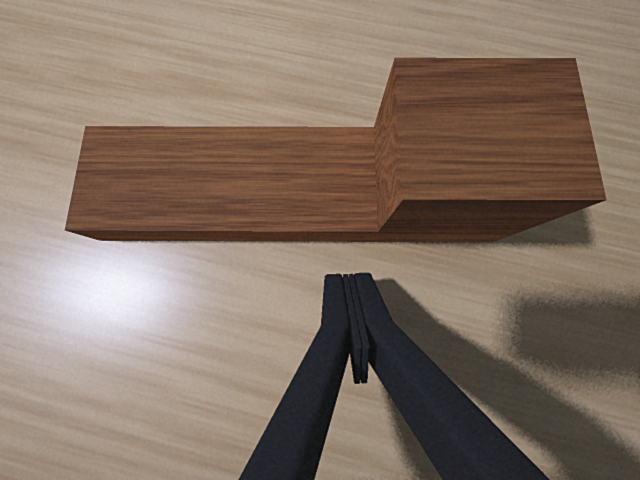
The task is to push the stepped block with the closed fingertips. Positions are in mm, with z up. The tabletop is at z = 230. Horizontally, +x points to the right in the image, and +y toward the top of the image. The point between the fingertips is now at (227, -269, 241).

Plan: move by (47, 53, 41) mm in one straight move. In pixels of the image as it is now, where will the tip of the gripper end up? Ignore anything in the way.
(542, 71)

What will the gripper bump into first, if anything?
The stepped block

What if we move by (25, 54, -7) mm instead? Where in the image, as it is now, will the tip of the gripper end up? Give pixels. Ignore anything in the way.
(402, 158)

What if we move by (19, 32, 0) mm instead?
(395, 203)

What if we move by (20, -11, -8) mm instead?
(400, 321)

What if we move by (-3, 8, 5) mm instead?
(339, 265)
